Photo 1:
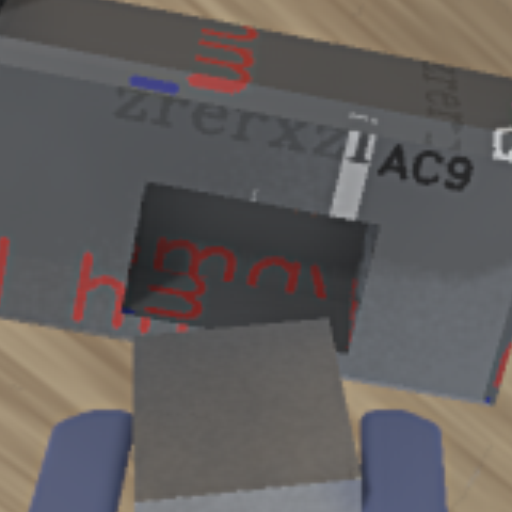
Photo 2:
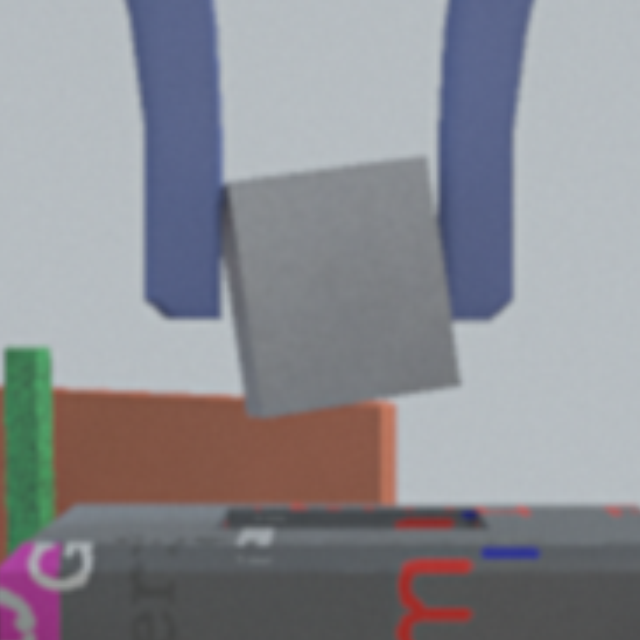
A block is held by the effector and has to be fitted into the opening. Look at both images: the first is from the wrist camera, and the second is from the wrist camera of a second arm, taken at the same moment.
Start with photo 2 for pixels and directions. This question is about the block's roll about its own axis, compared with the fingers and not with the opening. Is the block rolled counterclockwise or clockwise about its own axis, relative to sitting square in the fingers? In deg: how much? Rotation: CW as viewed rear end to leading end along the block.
0 deg
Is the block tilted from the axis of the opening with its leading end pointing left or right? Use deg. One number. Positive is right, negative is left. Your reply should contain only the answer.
+9
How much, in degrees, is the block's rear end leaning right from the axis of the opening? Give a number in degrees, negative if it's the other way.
-9
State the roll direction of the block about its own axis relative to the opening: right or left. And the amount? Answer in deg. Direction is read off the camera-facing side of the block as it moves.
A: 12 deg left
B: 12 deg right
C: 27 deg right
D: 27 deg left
B
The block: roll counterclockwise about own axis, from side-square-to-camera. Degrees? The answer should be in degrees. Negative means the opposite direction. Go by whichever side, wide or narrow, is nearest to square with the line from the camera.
+12
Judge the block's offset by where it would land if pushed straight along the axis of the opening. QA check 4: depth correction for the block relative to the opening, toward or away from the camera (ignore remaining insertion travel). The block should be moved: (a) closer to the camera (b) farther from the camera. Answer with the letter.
a
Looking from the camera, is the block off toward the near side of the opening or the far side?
Far side
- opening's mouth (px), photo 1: (248, 269)
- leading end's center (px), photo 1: (233, 371)
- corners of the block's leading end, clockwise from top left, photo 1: (132, 335), (328, 318), (329, 405), (138, 424)
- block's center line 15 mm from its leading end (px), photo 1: (244, 480)
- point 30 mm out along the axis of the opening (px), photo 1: (225, 466)
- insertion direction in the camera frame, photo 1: [0.00, -0.32, 0.95]
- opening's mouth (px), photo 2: (352, 518)
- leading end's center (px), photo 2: (352, 401)
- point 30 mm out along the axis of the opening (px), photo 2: (352, 197)
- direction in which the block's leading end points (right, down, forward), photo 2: [0.15, 0.99, 0.08]
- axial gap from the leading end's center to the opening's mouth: 10.7 mm
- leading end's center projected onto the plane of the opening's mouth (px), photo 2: (352, 511)
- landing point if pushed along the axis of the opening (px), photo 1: (240, 308)
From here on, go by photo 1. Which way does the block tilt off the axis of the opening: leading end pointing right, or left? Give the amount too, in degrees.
left, 8 deg
